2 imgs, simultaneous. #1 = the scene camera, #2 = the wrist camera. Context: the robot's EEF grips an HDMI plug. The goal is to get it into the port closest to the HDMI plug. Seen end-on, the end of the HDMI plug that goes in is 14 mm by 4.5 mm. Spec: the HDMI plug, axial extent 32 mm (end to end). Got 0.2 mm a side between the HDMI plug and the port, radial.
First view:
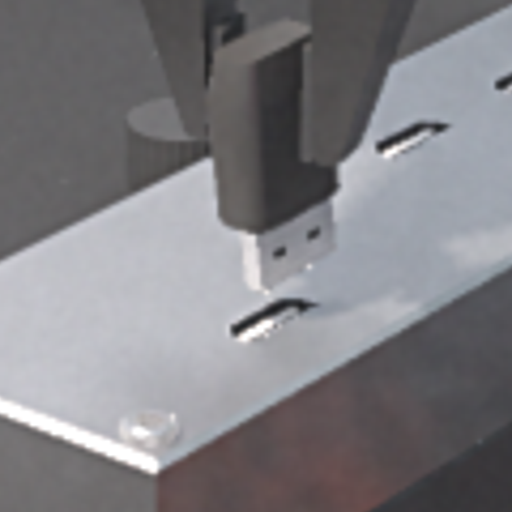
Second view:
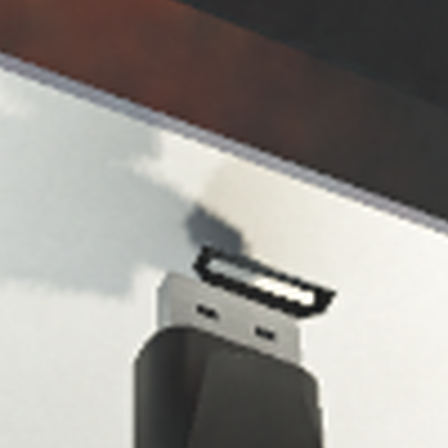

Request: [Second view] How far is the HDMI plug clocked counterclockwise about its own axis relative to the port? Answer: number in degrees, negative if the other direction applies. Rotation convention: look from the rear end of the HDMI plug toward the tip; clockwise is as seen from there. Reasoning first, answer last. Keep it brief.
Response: Across its tip, its midline runs from (159,283) to (286,332)
Matched to the port, that would run from (155,289) to (290,326)
So it's rolled about 6° clockwise
=> -6

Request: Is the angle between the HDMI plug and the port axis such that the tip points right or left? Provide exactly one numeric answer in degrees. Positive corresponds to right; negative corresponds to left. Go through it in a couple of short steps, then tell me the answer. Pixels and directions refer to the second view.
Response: Tip at (224,308)
10 mm back along its center line: (227,381)
If it were straight, that would be at (219,374)
The difference has a component of 8.0 px right
At about 10.9 px/mm, that's 8.0 / 10.9 = 0.7 mm
Its rear end leans asin(0.7 / 10) = 4° that way, so its tip points left
=> -4

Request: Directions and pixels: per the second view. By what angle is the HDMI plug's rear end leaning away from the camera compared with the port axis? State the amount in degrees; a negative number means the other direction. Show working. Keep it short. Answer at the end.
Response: Tip at (224,308)
10 mm back along its center line: (227,381)
If it were straight, that would be at (219,374)
The difference has a component of 7.6 px farther from the camera
At about 8.39 px/mm, that's 7.6 / 8.39 = 0.9 mm
Its rear end leans asin(0.9 / 10) = 5° that way, so its tip points closer to the camera
=> 5
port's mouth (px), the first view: (269,318)
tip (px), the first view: (287,268)
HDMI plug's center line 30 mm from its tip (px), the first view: (264,57)
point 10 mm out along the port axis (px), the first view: (270,247)
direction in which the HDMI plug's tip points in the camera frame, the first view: [0.13, 0.93, 0.35]
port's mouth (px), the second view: (261,286)
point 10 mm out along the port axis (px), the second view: (259,348)
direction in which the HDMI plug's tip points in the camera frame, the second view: [-0.07, -0.70, 0.71]
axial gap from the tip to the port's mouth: 5.6 mm
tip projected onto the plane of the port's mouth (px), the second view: (226,274)
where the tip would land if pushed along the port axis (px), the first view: (286,308)
